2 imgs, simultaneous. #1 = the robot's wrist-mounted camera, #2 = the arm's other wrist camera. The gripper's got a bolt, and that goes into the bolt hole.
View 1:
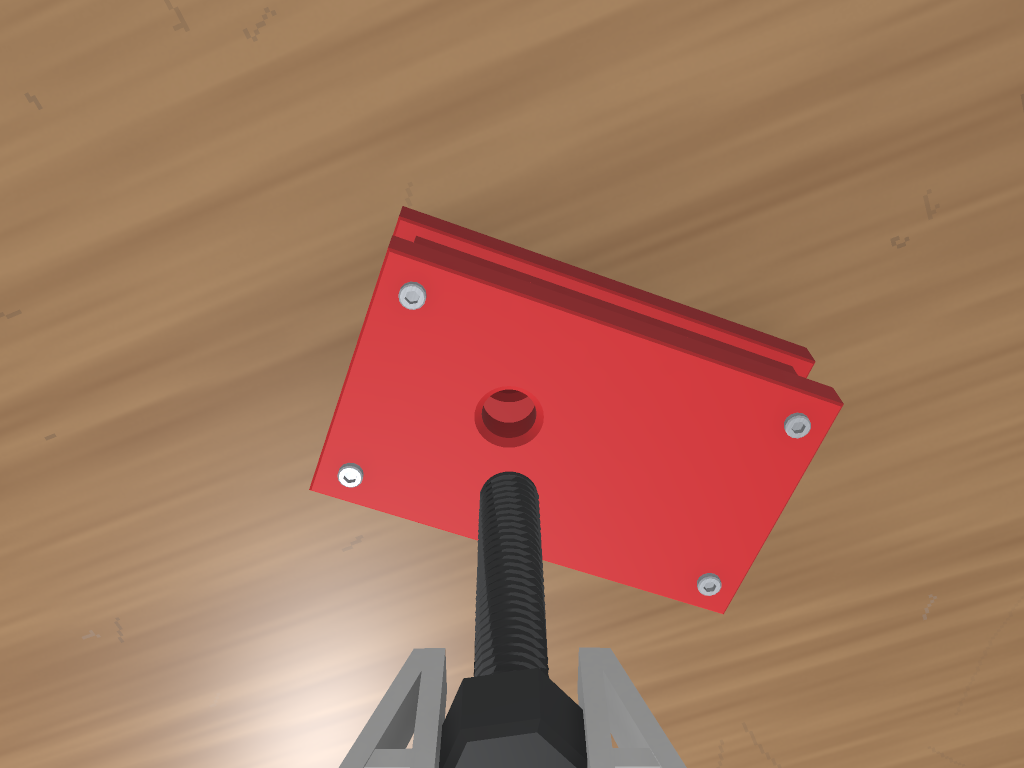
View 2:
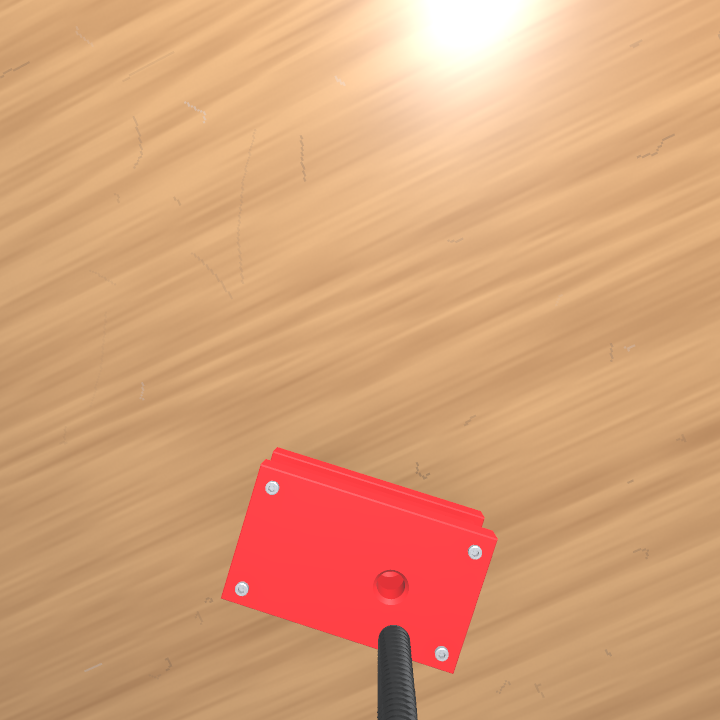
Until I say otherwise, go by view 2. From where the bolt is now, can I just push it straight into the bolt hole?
Yes. It's lined up and straight, so slide it straight in.
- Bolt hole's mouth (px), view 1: (509, 417)
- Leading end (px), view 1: (509, 495)
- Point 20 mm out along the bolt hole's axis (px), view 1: (509, 485)
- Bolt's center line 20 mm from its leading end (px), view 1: (510, 588)
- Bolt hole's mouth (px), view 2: (390, 587)
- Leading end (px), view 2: (393, 639)
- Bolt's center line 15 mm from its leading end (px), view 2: (396, 686)
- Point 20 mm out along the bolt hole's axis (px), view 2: (393, 631)
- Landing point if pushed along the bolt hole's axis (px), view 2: (390, 588)
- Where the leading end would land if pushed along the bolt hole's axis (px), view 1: (509, 416)
